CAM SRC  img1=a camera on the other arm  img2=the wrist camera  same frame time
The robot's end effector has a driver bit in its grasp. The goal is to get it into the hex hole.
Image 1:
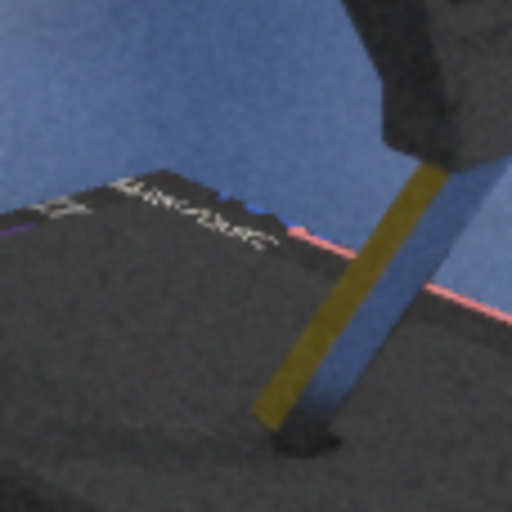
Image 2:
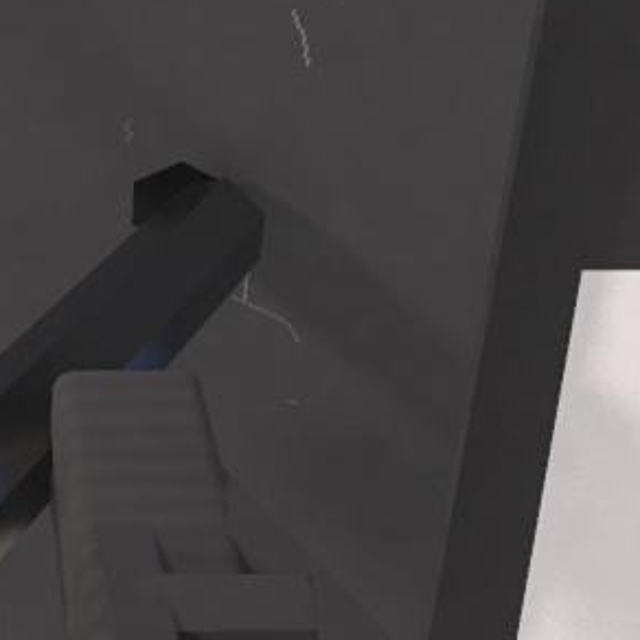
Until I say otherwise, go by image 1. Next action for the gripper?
Tilt the driver bit's rear end 31° left and 12° closer to the camera, pivoting on its tip. Shift the driver bit 1.8 mm right and 1.9 mm farther from the camera. Then guide it straight in.
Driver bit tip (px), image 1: [280, 432]
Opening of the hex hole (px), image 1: [302, 441]
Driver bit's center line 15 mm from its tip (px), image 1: [386, 278]
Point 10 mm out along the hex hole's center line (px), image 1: [308, 328]
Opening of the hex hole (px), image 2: [179, 204]
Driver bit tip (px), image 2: [223, 220]
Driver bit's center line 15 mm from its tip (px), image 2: [126, 319]
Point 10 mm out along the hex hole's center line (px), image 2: [199, 314]
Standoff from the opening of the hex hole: 1.7 mm
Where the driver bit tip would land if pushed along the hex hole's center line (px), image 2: [219, 203]
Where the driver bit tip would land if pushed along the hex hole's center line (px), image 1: [279, 450]
